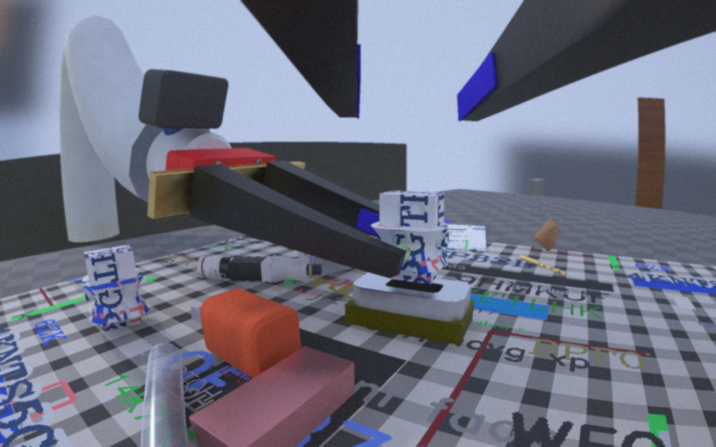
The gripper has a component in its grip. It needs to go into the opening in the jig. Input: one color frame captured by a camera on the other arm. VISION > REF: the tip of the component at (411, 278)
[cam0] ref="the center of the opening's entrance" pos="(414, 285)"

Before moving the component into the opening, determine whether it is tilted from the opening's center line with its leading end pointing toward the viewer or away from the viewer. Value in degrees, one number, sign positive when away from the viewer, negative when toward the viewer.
0
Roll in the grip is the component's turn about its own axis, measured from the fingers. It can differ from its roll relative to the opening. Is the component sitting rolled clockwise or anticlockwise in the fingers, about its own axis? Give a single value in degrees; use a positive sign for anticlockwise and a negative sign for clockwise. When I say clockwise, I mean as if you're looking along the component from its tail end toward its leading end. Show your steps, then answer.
Across its leading end, its midline runs from (390, 275) to (433, 281)
Square in the fingers, that would run from (390, 275) to (433, 281)
So it's rolled about 0°
Final answer: 0
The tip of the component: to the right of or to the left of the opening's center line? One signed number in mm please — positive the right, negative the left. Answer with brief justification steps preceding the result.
Leading end at (411, 278), opening at (414, 285)
Gap along the axis ≈ 4.1 mm
Pushed straight in, it lands at (411, 286)
Its miss has a component of 3.2 px to the left
Scale that way ≈ 2.08 px/mm
Offset = 3.2 / 2.08 = 1.5 mm
Final answer: -1.5
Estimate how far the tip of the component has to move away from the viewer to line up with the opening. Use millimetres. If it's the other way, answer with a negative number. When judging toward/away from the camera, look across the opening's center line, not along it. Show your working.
Leading end at (411, 278), opening at (414, 285)
Gap along the axis ≈ 4.1 mm
Pushed straight in, it lands at (411, 286)
Its miss has a component of 1.0 px toward the viewer
Scale that way ≈ 0.72 px/mm
Offset = 1.0 / 0.72 = 1.4 mm
Final answer: 1.4
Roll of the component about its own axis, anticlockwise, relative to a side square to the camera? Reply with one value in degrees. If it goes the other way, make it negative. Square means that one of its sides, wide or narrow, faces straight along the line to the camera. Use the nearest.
-19
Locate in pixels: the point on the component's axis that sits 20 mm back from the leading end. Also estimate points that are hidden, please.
(412, 237)
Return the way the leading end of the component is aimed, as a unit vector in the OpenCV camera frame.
[0.02, 0.98, 0.18]
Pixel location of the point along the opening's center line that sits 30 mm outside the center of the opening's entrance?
(416, 224)
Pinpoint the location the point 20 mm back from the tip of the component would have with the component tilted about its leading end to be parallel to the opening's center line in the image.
(412, 237)
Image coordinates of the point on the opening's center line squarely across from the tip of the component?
(414, 277)
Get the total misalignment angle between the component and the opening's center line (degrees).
1°
